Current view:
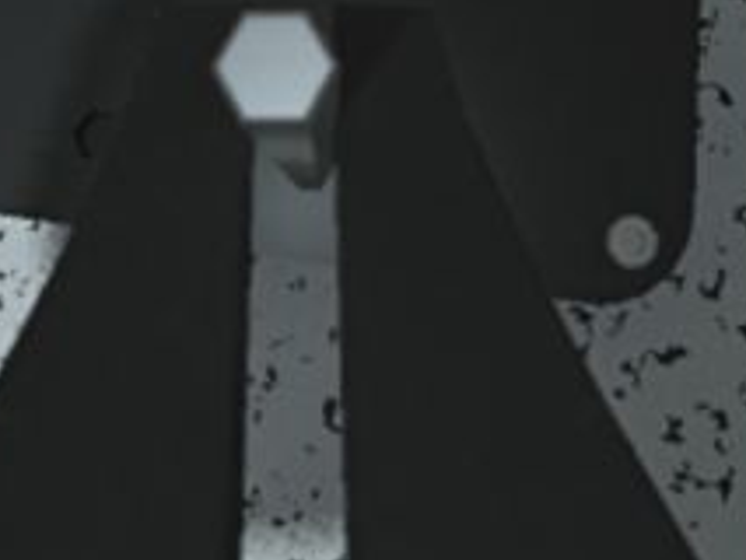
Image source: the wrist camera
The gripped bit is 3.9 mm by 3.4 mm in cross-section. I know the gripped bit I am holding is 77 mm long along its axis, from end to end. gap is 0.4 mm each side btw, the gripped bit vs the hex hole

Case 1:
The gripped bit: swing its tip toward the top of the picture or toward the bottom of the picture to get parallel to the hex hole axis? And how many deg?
up, 1°
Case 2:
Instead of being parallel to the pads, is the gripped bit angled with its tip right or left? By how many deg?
right, 1°
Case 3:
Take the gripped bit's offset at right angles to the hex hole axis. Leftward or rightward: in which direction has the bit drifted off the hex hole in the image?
Rightward
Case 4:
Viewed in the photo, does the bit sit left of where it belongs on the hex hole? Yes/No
No
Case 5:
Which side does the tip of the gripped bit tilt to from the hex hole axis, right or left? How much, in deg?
right, 1°
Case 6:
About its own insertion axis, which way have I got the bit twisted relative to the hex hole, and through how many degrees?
Counterclockwise, through 8 degrees.
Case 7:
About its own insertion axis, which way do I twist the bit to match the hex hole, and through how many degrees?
Clockwise, through 8 degrees.
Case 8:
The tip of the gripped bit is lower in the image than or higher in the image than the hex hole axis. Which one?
lower
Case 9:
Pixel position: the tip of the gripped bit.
[310, 169]
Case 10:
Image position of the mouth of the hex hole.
[98, 136]
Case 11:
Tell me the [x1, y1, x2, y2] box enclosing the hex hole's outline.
[73, 111, 123, 161]
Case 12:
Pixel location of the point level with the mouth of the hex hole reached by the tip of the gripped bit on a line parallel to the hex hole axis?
[310, 170]
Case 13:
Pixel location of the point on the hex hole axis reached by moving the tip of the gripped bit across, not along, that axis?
[95, 134]
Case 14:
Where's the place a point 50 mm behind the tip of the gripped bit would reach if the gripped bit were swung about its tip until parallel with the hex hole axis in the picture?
[316, 140]
